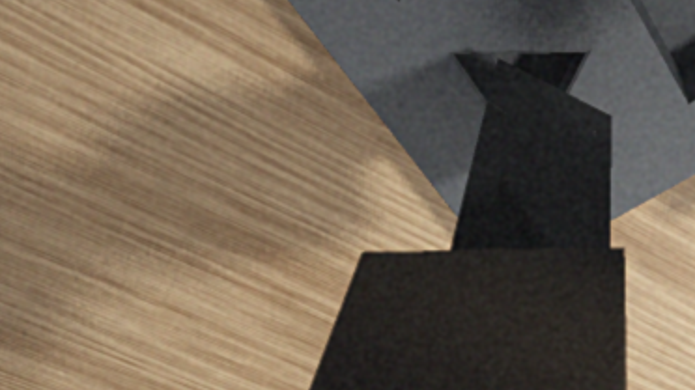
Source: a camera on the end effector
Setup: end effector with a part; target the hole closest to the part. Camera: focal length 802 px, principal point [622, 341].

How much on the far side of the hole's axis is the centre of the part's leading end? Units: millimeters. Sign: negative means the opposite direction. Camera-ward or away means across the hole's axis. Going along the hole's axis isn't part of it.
0

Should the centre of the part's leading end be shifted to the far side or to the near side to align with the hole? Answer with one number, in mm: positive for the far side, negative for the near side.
0

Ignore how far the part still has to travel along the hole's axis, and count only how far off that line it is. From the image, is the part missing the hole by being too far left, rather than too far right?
No

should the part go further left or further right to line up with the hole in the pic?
further left

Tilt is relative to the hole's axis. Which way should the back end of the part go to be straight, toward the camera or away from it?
Toward the camera, by 9°.

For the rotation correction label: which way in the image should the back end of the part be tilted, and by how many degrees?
Left, 3°

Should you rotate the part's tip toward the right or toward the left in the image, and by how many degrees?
Toward the right, 3°

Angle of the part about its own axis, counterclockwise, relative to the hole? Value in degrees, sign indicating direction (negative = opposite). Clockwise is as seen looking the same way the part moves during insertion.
-30

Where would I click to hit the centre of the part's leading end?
[540, 116]

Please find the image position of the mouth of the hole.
[523, 92]

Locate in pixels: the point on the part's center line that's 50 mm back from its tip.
[526, 214]

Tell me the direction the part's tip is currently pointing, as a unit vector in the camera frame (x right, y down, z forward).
[-0.01, -0.68, 0.73]

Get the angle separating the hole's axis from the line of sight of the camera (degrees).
18°

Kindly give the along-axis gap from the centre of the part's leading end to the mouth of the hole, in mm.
15 mm

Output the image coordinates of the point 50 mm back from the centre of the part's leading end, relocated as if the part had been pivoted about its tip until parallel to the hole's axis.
[524, 183]
